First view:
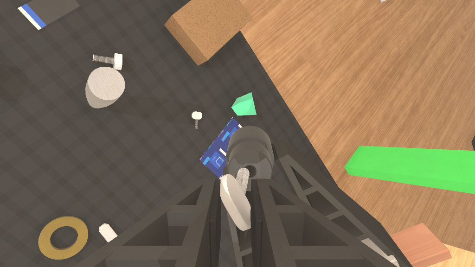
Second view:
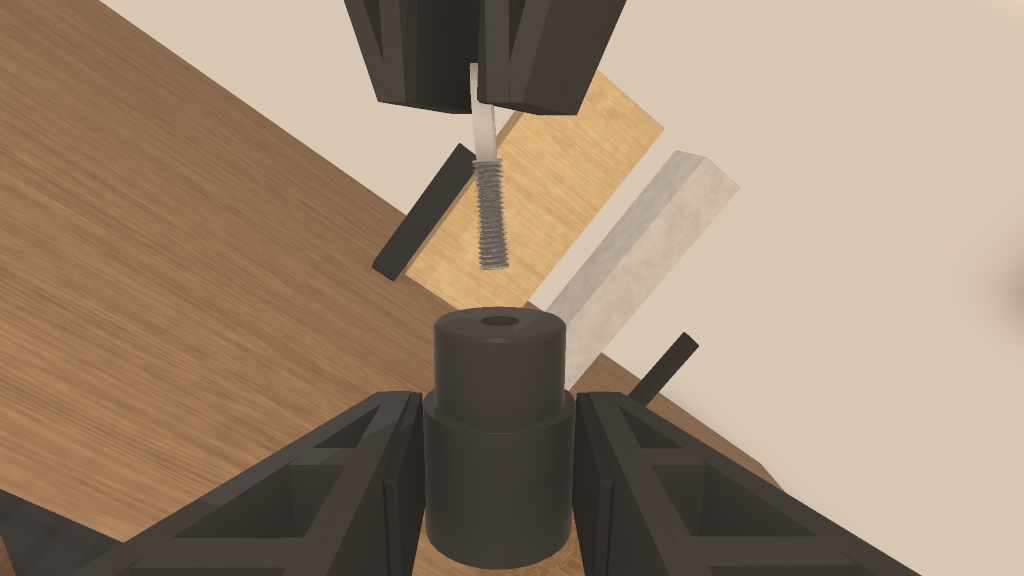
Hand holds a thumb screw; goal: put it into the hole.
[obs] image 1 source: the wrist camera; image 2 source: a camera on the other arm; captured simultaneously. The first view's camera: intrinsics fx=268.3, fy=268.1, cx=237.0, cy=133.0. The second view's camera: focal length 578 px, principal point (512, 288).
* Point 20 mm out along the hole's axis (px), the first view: (249, 200)
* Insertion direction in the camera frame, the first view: [0.04, -0.29, 0.96]
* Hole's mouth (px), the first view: (249, 171)
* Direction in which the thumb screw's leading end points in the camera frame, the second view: [0.06, 0.99, 0.15]
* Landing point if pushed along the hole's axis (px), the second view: (494, 315)
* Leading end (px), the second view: (494, 268)
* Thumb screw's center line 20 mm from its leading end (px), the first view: (236, 204)
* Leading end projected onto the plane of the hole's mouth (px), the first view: (244, 165)
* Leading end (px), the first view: (243, 172)
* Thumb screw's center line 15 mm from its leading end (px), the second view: (486, 147)
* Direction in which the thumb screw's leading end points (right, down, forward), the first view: [0.12, -0.28, 0.95]

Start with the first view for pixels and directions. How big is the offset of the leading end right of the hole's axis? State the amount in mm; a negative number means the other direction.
-2.1

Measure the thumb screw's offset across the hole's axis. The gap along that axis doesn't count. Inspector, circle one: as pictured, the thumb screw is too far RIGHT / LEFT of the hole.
Left

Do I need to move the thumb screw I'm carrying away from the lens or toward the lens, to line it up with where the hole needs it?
I need to move it away from the lens.
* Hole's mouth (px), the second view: (500, 320)

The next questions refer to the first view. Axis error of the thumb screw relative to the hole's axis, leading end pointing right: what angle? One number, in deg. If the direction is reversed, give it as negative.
4.7

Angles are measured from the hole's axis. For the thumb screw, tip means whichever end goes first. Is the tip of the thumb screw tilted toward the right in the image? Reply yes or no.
yes

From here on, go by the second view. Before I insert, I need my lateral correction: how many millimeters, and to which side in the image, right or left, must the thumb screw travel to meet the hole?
0.8 mm, right

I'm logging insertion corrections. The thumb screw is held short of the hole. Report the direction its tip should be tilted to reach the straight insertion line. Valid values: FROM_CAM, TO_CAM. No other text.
FROM_CAM

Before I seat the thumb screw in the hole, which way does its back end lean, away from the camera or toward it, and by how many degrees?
Away from the camera, by 2.7 degrees.

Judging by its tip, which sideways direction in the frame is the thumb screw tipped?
Right
